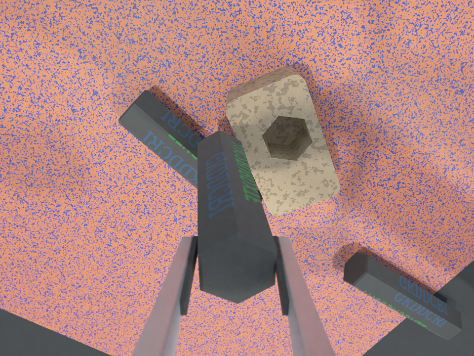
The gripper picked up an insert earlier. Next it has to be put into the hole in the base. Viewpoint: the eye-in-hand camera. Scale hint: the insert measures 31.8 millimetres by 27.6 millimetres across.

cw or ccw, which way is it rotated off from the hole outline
cw

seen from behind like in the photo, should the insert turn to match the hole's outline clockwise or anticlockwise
anticlockwise

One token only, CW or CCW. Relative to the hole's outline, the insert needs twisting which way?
CCW

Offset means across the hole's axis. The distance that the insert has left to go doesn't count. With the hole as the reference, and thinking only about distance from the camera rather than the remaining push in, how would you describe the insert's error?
Further from the camera than the target

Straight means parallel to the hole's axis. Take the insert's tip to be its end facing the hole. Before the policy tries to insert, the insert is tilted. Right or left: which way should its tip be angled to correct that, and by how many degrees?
Right, 6 degrees

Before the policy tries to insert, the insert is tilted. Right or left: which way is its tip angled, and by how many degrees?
Left, 6 degrees

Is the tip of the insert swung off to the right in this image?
No.

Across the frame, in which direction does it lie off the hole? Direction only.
left

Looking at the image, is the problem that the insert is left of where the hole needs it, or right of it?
It's left of it.
